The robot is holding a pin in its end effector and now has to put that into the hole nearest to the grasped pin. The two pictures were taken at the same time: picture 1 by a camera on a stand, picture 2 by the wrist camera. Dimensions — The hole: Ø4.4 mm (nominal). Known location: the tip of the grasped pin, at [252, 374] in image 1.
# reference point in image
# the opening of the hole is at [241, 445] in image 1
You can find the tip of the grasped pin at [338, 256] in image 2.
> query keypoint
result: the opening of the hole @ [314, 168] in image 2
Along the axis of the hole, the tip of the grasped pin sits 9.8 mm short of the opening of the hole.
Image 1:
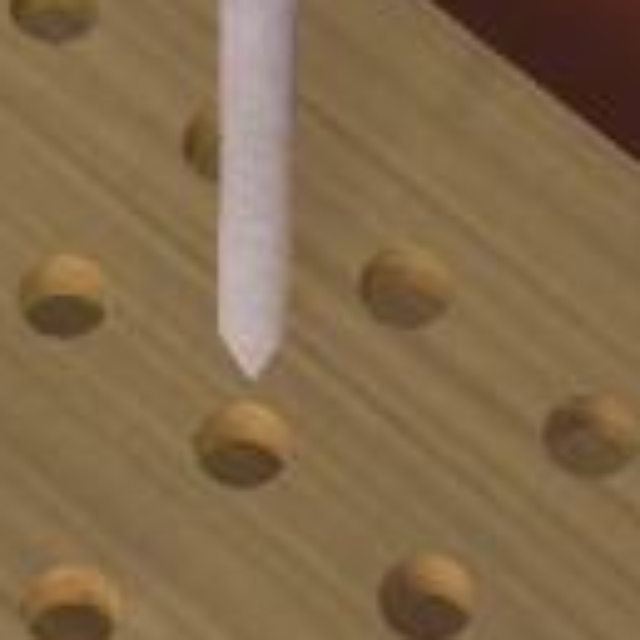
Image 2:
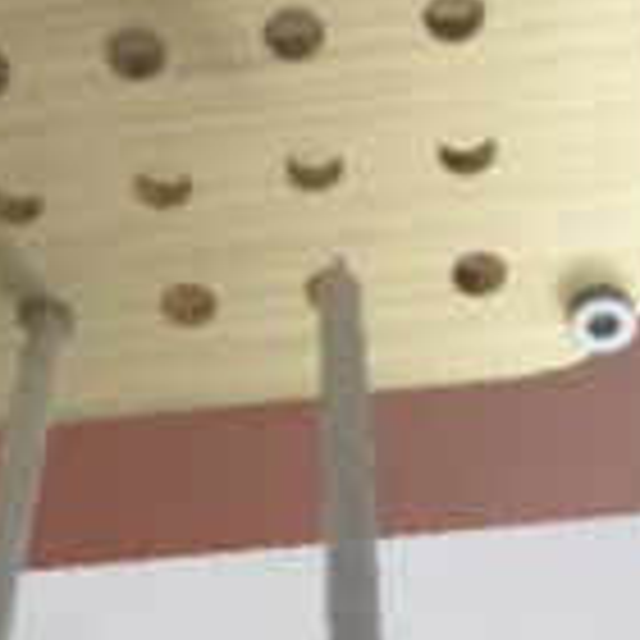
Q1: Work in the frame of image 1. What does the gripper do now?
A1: Move the pin 1.8 mm away from the camera. Then guide it straight in.
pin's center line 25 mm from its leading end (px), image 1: [258, 74]
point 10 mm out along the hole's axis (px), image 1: [243, 336]
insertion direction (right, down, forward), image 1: [0.01, 0.57, 0.82]
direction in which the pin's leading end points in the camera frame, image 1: [0.01, 0.57, 0.82]
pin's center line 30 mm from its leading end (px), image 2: [351, 577]
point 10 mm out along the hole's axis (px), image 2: [315, 247]
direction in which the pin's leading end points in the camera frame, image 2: [0.00, -0.56, 0.83]
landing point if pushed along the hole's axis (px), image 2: [336, 177]
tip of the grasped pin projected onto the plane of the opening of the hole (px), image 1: [250, 480]
